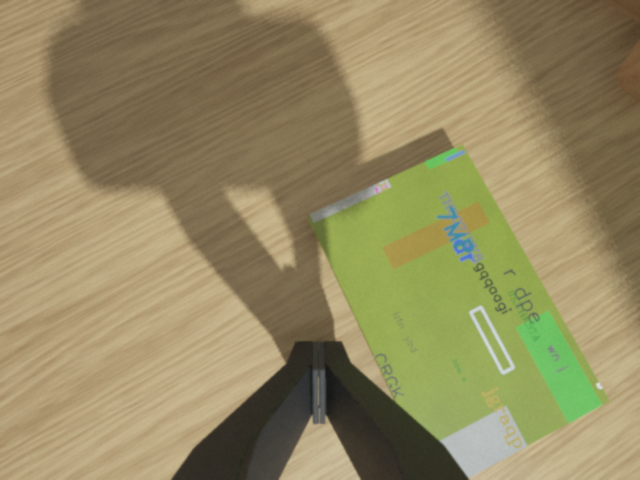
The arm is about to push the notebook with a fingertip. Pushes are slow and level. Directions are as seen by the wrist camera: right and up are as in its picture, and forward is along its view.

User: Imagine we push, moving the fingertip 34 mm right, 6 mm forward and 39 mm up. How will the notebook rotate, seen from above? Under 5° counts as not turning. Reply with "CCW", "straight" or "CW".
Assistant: CW

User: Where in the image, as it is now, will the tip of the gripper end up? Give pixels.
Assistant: (390, 277)

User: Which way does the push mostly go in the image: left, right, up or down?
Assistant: up

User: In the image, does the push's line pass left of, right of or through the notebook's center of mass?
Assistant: Left of it
